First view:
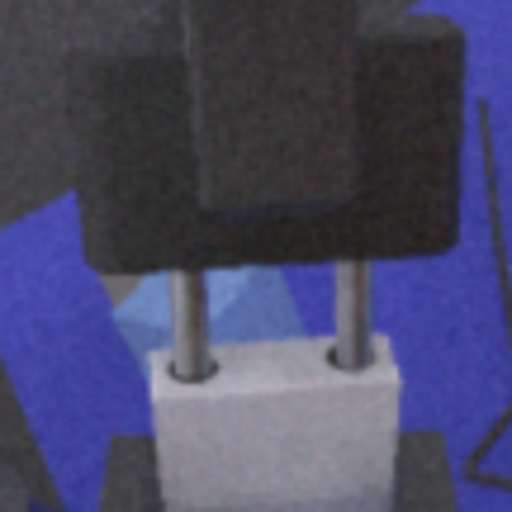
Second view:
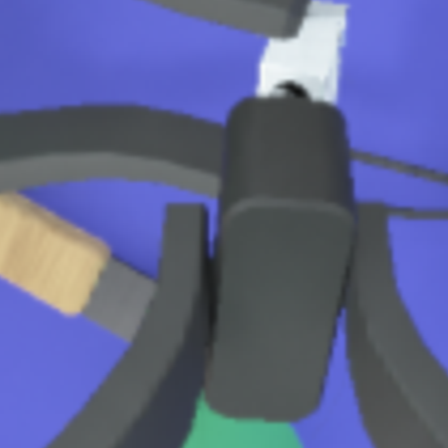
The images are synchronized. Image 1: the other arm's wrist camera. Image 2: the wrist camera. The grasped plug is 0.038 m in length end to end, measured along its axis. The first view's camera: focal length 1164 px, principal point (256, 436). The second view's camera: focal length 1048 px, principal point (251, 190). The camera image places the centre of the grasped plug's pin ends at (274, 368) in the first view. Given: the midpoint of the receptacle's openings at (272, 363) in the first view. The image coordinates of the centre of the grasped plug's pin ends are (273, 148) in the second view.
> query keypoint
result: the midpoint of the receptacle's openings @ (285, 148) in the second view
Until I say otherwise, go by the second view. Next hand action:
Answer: Tilt the grasped plug's back end 11 degrees to the left, pivoting on its leading end. Twist it 2 degrees anticlockwise, as seen from its back end. Shift the grasped plug 1.9 mm to the right. Then slide it straight in.
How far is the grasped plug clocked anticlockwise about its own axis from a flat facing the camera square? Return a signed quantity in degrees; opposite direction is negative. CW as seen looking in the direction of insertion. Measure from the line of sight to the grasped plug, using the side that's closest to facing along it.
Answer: -7
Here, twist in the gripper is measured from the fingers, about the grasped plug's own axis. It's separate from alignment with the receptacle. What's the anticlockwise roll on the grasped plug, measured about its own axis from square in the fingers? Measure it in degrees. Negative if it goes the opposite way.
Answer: -7
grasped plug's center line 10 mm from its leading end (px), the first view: (271, 288)
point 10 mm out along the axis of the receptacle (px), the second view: (273, 186)
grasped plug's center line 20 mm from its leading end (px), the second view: (274, 231)
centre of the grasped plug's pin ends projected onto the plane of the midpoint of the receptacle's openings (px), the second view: (273, 146)
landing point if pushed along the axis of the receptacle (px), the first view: (274, 372)
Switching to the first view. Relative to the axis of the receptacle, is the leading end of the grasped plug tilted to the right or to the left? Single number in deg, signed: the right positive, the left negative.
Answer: 1
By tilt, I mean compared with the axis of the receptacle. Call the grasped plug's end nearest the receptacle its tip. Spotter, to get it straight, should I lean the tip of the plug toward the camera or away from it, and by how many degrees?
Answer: Away from the camera, 11°
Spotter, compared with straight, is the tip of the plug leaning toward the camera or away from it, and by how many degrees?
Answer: Toward the camera, 11°
